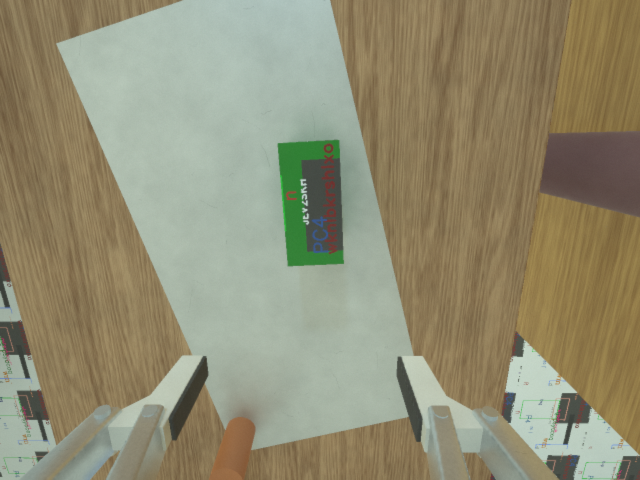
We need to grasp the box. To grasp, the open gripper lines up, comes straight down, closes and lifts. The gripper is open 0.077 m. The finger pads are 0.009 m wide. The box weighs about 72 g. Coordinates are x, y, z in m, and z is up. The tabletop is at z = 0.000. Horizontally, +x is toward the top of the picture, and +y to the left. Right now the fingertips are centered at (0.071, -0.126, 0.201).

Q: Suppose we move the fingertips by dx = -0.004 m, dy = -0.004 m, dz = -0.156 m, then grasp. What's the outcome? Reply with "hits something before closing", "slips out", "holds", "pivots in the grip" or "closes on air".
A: holds

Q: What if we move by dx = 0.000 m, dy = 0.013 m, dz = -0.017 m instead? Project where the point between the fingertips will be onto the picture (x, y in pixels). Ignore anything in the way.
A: (274, 342)

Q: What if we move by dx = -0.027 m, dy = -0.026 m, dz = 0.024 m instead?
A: (370, 470)

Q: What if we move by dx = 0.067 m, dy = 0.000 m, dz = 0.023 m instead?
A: (293, 217)

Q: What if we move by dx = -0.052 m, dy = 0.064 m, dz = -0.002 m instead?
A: (163, 458)
